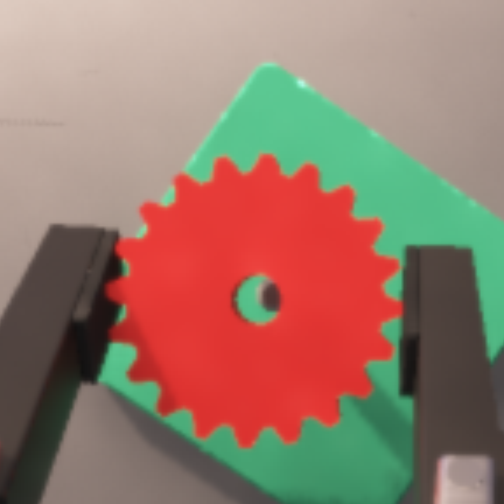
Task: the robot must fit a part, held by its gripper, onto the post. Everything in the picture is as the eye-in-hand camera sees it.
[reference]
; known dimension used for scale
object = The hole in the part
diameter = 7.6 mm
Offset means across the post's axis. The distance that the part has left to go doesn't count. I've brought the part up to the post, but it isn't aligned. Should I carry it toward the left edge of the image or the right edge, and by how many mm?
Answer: The right edge, 1 mm

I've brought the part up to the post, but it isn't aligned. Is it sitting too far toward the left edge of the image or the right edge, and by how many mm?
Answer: The left edge, 1 mm
